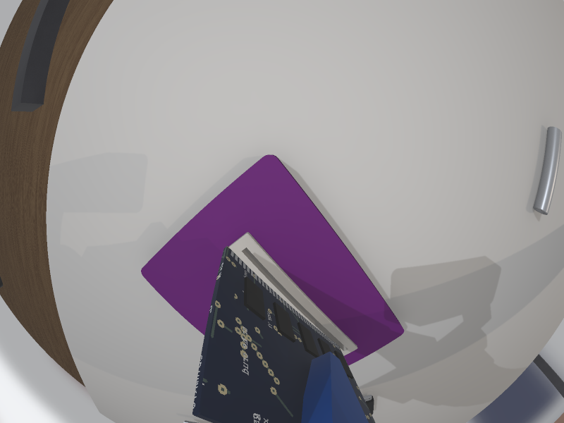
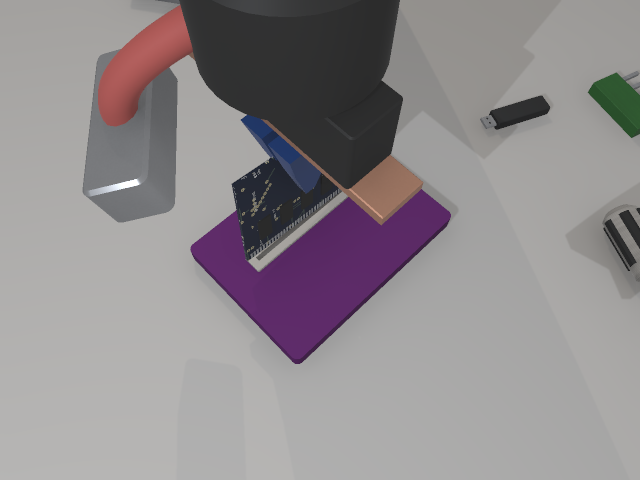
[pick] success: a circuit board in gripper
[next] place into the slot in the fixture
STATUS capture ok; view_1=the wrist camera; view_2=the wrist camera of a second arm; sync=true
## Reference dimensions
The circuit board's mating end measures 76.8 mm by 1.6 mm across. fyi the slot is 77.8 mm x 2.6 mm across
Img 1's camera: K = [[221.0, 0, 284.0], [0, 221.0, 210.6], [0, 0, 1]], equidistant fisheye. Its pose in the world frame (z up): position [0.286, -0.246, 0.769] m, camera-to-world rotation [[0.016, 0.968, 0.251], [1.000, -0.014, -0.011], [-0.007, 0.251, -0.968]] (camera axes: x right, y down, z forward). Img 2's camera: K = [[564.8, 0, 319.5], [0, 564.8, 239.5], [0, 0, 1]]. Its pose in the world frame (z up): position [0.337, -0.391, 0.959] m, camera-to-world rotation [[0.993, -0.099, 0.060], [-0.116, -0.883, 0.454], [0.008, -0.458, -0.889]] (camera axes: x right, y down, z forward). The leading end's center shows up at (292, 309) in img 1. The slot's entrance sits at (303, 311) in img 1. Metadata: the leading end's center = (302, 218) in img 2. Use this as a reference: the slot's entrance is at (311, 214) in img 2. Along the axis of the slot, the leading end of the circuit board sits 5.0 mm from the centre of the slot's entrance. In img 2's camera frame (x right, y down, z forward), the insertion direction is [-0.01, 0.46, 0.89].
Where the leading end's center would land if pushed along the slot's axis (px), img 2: (302, 223)
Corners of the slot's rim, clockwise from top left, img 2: (256, 256), (358, 172), (362, 175), (260, 259)
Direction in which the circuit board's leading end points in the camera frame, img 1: [-0.15, -0.26, 0.96]
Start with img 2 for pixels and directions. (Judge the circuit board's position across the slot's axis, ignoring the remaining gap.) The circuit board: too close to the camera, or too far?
Too close
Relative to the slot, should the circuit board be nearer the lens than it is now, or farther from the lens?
Farther
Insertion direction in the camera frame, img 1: [0.01, -0.25, 0.97]
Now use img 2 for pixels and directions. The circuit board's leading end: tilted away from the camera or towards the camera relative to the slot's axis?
Towards
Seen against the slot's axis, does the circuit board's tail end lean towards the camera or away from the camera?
Away
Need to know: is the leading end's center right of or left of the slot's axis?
Left
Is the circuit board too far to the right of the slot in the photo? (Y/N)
N
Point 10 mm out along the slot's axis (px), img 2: (311, 204)
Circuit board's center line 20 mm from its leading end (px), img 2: (301, 194)
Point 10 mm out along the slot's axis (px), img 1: (305, 326)
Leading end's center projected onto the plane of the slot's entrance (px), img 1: (292, 302)
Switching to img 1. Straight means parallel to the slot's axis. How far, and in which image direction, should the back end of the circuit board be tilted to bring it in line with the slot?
9° to the left
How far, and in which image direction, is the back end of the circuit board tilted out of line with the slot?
9° to the right
